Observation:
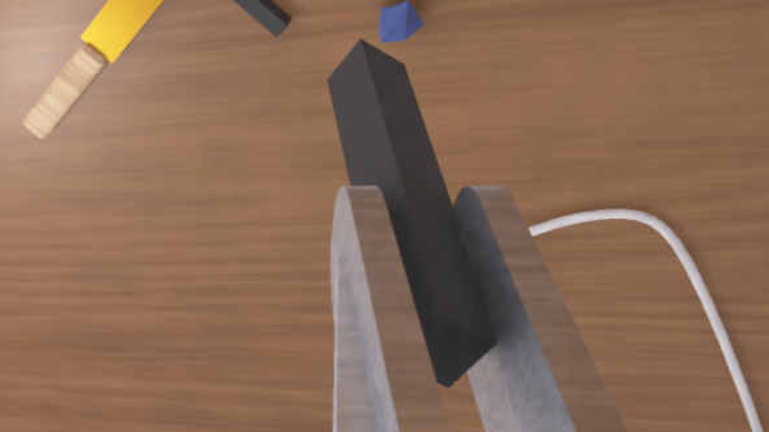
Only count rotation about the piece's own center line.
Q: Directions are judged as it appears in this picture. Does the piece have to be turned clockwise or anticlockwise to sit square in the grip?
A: anticlockwise
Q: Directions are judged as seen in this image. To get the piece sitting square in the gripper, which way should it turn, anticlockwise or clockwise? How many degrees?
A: 31.9 deg anticlockwise
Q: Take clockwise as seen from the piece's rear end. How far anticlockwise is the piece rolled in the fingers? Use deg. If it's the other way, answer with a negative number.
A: -31.9
